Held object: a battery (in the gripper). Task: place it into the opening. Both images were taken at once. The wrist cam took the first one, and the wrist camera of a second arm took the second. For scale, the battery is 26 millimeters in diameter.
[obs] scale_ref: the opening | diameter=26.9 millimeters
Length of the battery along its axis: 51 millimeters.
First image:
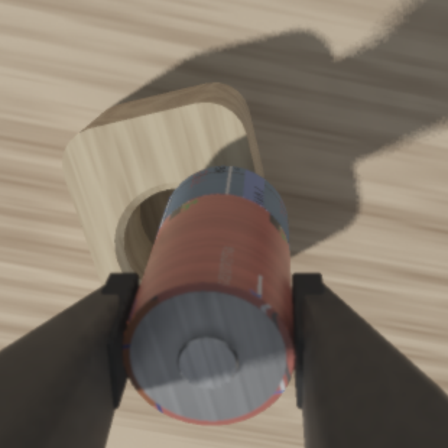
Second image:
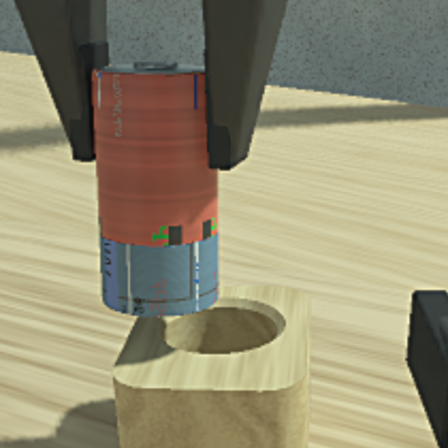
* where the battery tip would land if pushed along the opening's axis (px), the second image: [163, 334]
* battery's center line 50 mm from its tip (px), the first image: [208, 359]
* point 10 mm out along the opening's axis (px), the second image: [218, 284]

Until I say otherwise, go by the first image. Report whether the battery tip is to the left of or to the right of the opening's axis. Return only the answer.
right

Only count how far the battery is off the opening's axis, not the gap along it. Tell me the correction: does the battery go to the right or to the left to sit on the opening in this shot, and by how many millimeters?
To the left, 8.4 millimeters

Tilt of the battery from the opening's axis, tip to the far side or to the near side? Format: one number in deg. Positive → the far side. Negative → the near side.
-5

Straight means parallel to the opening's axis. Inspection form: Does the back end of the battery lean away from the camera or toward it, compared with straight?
The back end leans 5° away from the camera.
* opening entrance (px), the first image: [181, 247]
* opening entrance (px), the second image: [220, 324]
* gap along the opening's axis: 9.0 mm
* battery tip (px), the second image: [160, 298]
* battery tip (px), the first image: [226, 223]
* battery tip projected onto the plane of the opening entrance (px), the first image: [228, 211]
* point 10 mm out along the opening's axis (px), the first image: [176, 263]

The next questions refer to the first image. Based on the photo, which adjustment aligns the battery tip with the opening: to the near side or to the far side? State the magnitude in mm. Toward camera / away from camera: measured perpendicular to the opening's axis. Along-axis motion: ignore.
far side, 11.0 mm

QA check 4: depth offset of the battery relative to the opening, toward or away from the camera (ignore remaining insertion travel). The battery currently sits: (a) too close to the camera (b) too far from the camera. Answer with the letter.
a
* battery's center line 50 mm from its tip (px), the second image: [155, 68]

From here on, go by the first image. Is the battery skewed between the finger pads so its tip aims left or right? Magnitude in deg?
right, 1°

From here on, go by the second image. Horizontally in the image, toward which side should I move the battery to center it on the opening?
The right.

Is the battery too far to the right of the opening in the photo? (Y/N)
N
